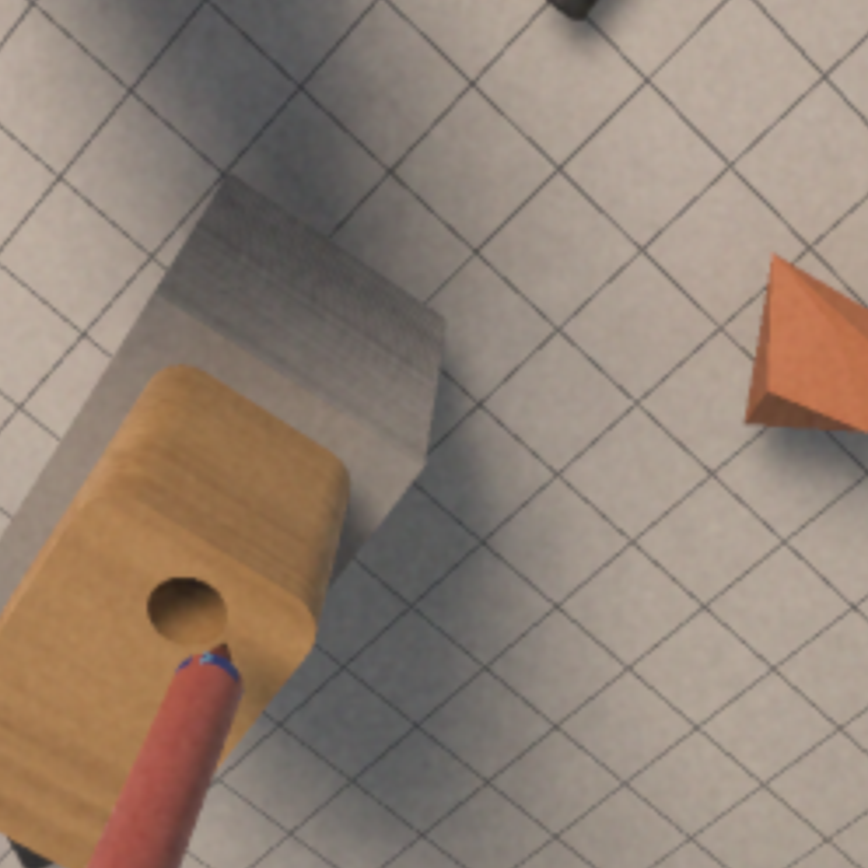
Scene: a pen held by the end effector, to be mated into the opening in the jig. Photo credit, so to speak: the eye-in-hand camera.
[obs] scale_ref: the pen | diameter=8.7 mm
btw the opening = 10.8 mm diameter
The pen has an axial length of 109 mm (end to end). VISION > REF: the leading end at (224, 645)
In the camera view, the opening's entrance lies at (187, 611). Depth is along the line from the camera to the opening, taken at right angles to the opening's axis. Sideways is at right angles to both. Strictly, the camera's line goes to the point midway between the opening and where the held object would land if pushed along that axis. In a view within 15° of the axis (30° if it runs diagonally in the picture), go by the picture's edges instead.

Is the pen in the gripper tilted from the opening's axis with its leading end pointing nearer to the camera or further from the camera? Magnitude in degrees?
Further, 6°
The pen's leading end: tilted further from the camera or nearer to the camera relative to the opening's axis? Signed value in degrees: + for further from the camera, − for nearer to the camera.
6
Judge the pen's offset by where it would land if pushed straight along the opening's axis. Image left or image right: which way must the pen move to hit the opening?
Image left
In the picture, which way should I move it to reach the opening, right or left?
left
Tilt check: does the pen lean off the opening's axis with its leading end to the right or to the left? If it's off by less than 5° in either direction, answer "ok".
ok
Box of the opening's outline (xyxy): [147, 576, 227, 646]
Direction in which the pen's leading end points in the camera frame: [0.05, -0.40, 0.91]
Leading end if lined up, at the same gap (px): (180, 630)
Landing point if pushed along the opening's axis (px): (230, 626)
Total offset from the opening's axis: 6 mm
